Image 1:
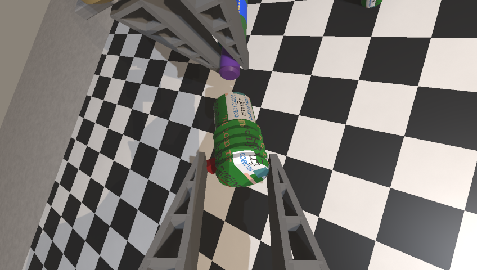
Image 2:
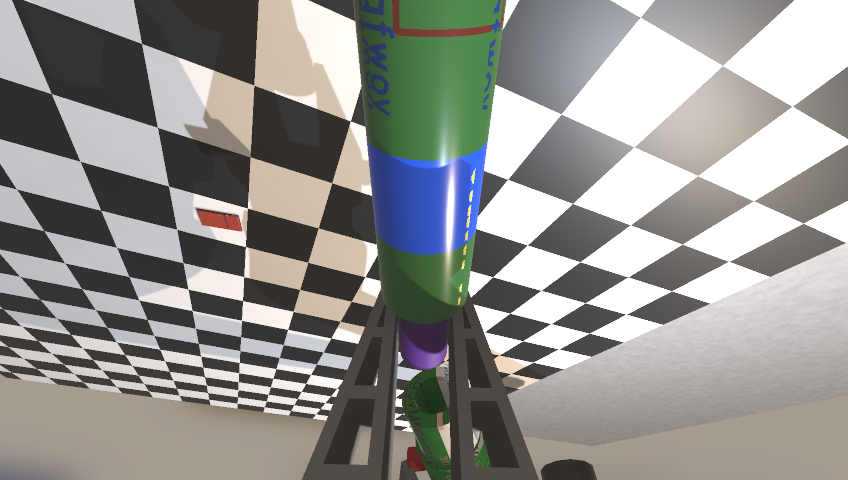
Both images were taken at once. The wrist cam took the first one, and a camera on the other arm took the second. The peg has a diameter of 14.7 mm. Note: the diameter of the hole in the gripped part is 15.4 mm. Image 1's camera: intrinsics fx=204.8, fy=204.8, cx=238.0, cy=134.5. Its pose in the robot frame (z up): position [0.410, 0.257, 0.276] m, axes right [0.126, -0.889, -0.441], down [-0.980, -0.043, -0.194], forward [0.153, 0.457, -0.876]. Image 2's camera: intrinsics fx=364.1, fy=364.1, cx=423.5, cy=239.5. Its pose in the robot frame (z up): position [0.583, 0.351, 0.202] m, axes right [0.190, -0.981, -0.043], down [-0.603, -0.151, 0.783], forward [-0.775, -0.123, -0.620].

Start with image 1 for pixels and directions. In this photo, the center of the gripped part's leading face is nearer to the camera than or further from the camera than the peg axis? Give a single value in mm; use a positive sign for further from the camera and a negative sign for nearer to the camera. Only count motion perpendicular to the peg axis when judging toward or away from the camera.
-2.3

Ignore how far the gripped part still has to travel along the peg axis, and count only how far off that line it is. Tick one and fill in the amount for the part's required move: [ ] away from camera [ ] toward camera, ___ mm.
Away from camera, 2.3 mm

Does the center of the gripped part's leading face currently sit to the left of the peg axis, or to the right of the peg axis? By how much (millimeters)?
Right, 3.7 mm

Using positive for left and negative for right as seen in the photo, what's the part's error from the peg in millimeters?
-3.7 mm
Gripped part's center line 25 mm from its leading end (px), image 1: (237, 136)
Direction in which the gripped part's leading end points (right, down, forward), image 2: [-0.25, -0.83, -0.49]

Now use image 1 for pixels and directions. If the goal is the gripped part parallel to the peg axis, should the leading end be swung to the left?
No

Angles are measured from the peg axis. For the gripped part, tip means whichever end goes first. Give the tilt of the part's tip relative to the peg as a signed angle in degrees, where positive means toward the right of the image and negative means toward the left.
-9°
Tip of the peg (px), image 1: (229, 75)

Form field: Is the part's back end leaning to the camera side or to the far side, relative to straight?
The back end leans 16° to the camera side.

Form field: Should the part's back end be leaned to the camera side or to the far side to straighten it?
The back end should be leaned 16° to the far side.
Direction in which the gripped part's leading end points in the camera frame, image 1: [-0.13, -0.78, 0.62]
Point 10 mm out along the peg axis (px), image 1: (228, 87)
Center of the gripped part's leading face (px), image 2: (434, 394)
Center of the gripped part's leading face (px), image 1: (232, 106)
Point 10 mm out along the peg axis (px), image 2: (423, 368)
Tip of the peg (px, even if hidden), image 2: (423, 351)
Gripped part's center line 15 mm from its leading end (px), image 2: (443, 418)
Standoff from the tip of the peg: 26.9 mm
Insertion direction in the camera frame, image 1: [0.04, -0.91, 0.40]
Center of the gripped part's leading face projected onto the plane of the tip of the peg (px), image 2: (437, 352)
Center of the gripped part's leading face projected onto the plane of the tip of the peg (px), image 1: (234, 74)
